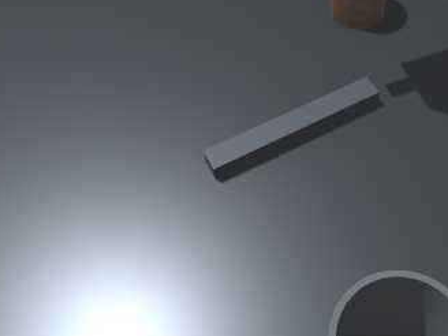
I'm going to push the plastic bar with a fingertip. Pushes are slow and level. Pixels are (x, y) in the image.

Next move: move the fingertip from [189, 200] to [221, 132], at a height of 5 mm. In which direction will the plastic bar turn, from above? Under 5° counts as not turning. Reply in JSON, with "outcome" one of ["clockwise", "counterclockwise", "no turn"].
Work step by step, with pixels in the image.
In the image, it goes mostly up.
The center of mass is at [294, 126].
The push's line passes left of the center of mass.
Pushing up, left of the center of mass, turns it clockwise.
Answer: {"outcome": "clockwise"}
